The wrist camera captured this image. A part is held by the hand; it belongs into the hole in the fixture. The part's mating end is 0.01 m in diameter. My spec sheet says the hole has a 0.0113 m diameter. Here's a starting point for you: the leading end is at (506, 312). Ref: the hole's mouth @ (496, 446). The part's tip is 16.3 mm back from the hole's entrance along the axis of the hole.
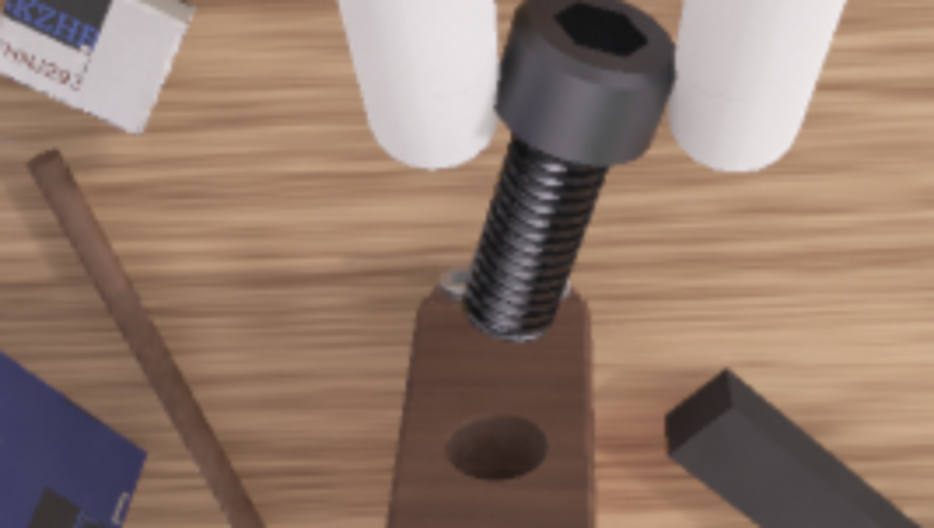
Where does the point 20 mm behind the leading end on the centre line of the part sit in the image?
(559, 154)
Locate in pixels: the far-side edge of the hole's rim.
(496, 413)
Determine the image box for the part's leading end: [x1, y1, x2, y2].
[460, 281, 551, 344]
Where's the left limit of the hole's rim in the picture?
(444, 447)
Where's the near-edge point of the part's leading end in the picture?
(505, 342)
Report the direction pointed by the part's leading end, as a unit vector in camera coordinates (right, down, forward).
[-0.26, 0.71, 0.65]
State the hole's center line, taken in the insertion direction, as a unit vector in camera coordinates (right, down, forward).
[0.00, 0.80, 0.60]
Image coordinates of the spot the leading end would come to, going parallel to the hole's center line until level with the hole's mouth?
(507, 434)
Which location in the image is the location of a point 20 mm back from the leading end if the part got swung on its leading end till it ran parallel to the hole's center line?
(504, 137)
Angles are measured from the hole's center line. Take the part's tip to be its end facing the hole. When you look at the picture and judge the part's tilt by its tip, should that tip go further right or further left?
The tip should go further right.
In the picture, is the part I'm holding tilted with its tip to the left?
Yes
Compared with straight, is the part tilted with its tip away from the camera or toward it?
It's tilted with its tip away from the camera.
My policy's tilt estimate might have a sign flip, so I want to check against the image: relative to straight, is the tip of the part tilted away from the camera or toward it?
The tip is tilted away from the camera.
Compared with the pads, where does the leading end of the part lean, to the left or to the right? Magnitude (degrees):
15 degrees left
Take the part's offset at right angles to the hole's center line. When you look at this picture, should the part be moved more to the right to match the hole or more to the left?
left
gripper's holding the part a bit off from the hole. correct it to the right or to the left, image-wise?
to the left
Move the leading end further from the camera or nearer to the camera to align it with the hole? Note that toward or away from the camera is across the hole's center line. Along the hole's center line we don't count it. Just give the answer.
nearer
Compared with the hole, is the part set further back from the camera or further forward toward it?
Further back
